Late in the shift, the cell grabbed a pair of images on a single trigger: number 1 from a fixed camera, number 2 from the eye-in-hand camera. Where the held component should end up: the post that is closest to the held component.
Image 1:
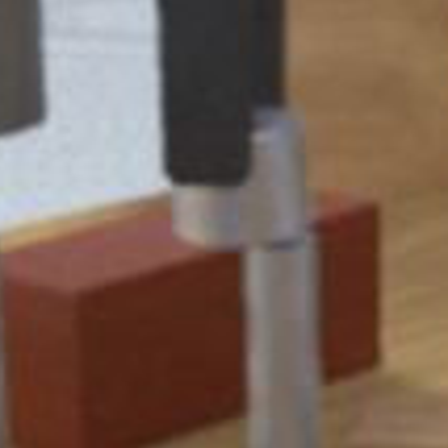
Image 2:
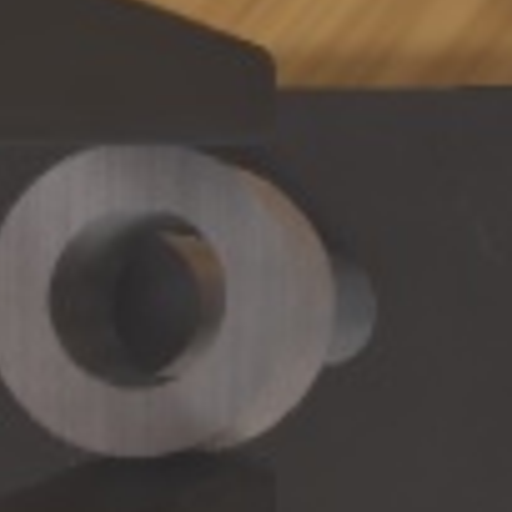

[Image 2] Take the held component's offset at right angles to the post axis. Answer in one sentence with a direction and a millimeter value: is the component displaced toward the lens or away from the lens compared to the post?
It is displaced 4.0 mm toward the lens.

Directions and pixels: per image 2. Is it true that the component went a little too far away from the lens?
No

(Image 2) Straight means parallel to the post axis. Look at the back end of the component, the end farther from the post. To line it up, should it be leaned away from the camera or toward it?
Away
